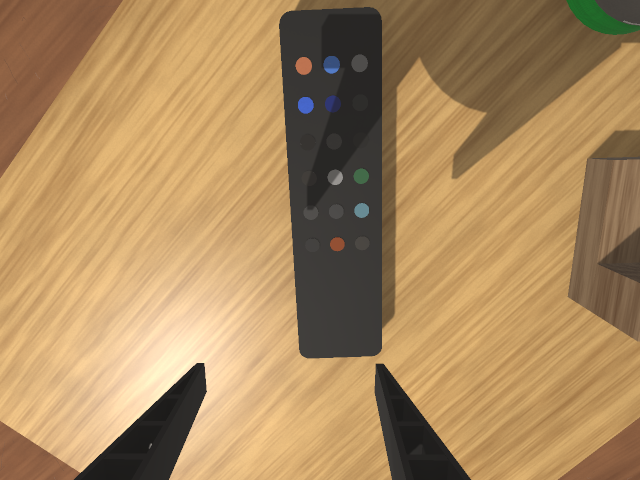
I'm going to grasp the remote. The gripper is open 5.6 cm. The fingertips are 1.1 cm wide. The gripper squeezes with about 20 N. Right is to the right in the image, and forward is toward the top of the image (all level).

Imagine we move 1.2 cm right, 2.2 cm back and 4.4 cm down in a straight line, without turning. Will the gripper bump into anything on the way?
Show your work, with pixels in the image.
Path of the gripper's tip: (290, 377) to (324, 361)
Height above the table: 8.5 cm to 4.1 cm
Nothing is in the way.
Answer: No
